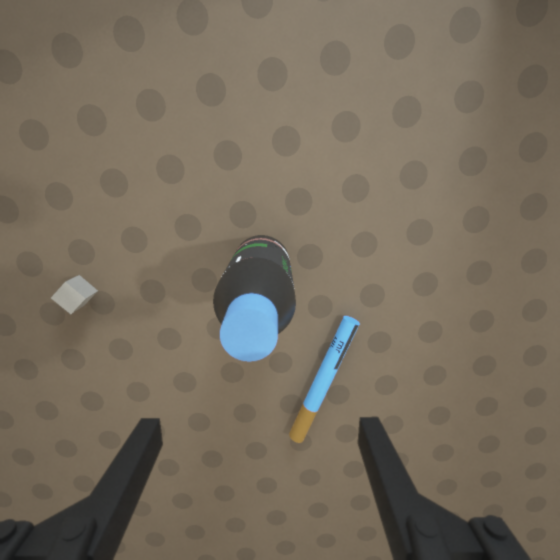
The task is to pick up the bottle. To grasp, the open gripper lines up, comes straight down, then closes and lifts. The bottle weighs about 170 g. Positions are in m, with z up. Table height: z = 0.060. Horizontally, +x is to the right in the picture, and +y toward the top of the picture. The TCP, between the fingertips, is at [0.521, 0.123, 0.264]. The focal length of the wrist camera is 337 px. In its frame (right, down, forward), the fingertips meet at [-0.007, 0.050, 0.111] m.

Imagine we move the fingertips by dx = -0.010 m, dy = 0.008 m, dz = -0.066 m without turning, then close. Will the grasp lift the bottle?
Yes
